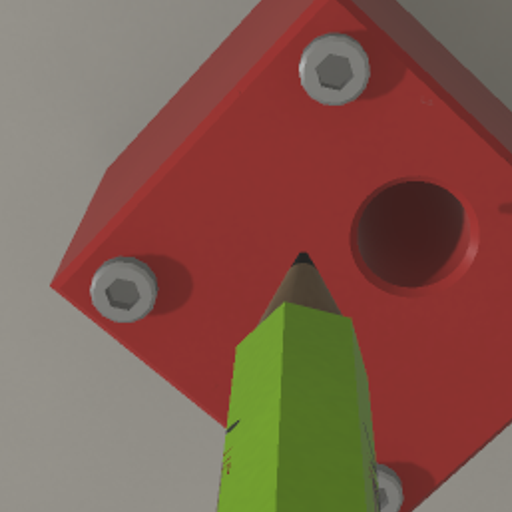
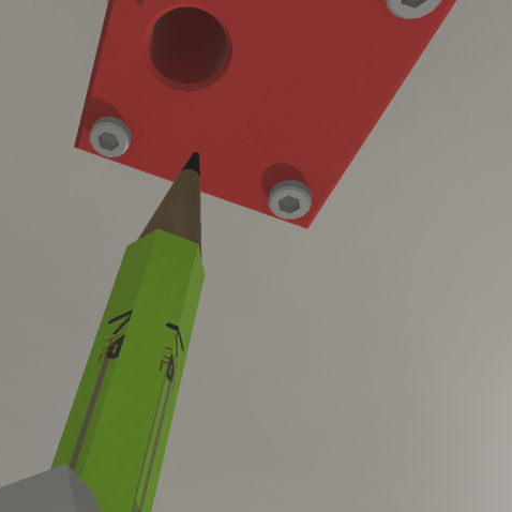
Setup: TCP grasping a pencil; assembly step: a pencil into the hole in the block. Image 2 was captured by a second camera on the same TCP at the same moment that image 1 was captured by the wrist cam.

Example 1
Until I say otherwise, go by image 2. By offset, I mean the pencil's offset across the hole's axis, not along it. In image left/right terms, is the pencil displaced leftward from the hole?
No

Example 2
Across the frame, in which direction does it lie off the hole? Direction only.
right

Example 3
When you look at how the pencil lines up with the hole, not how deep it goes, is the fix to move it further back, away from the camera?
No

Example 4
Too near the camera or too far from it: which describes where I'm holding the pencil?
Too far from it.

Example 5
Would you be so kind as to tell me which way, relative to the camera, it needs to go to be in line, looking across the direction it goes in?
Toward the camera
